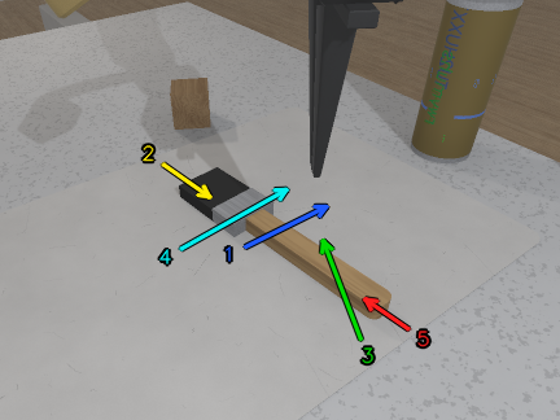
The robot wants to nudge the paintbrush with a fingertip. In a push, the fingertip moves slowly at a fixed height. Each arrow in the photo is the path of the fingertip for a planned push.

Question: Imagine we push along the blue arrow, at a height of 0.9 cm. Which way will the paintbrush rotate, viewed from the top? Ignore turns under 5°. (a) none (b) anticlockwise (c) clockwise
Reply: b
